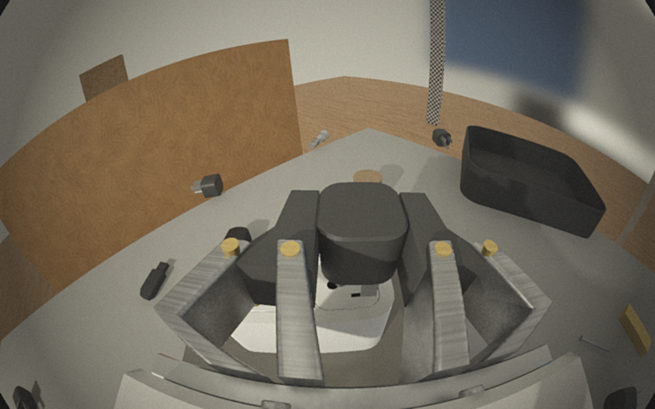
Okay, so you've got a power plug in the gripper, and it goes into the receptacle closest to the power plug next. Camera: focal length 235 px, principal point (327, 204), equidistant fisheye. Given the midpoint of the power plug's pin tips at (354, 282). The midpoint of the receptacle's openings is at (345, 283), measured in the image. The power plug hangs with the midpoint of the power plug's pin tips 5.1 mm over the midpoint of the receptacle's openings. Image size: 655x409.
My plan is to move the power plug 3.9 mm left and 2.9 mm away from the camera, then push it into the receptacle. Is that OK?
Not yet. Tilt the power plug's upper end 2° left, pivoting on its leading end. Twist it 4° counterclockwise, as seen from its upper end. Then make that move, and guide it straight in.
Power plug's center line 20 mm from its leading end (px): (357, 252)
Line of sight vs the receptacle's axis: 32°
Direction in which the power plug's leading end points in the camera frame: [0.04, 0.79, 0.61]
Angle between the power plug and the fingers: 90°
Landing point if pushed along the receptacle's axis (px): (354, 288)
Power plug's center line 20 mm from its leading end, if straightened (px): (355, 252)
